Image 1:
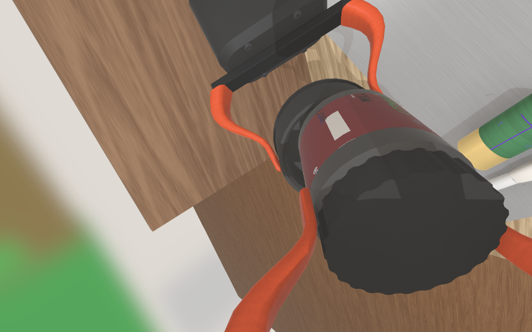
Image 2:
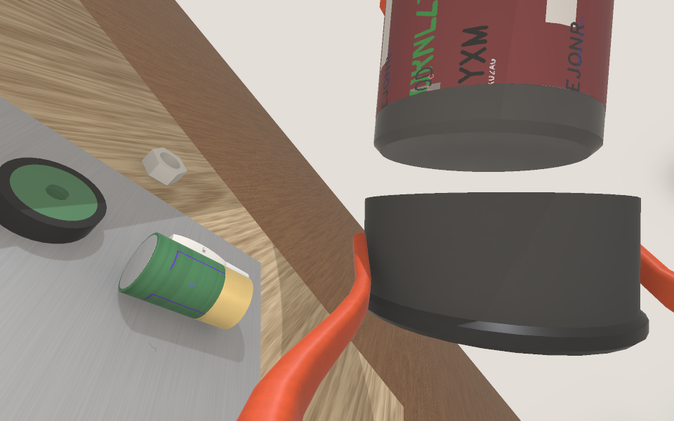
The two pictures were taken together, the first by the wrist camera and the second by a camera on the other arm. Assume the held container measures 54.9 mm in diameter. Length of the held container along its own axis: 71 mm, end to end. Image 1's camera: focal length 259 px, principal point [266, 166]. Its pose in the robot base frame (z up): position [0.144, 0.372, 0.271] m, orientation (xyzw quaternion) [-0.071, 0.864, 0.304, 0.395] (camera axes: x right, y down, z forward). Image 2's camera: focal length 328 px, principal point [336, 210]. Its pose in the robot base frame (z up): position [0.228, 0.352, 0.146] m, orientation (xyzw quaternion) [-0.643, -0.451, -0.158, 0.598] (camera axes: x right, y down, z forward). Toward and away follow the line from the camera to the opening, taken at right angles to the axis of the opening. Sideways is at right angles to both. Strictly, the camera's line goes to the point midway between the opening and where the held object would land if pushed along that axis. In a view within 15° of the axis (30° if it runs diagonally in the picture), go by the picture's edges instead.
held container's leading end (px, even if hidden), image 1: [349, 139]
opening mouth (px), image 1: [338, 153]
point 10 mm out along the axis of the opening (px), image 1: [343, 161]
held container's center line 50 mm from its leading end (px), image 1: [384, 198]
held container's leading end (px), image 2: [473, 157]
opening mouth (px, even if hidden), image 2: [481, 200]
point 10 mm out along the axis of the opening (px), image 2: [482, 168]
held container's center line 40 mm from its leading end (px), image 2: [485, 12]
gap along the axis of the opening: 11.2 mm
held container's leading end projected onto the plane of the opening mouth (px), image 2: [473, 198]
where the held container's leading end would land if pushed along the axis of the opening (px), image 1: [343, 131]
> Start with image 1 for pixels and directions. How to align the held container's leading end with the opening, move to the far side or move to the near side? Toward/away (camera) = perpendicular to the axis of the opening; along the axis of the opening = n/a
far side
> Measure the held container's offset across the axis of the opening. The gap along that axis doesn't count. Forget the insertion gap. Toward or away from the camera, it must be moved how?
Away from the camera
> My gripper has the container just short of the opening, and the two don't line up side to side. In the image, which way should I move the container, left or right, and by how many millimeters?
Left, 9.1 mm
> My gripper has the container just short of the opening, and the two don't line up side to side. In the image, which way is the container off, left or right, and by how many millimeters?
Right, 9.1 mm
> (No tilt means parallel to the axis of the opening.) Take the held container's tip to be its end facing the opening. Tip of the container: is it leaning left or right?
Right.
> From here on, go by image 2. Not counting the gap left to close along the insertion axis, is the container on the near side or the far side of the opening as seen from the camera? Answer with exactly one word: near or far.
near
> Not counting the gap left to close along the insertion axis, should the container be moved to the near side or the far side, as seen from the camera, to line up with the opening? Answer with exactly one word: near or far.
far
